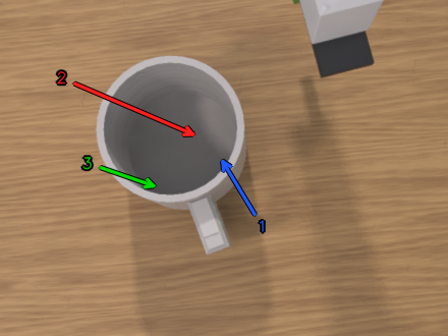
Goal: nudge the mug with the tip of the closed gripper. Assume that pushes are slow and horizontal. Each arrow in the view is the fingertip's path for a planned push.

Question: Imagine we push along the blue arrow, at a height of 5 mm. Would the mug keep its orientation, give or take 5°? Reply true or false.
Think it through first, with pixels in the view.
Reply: The push goes from (254, 214) to (222, 161).
In the view, it goes mostly up.
The center of mass is at (183, 151). Projected to the push's height, it's at (188, 157).
The push's line passes right of the center of mass.
Pushing up, right of the center of mass, turns it counterclockwise.
Answer: false
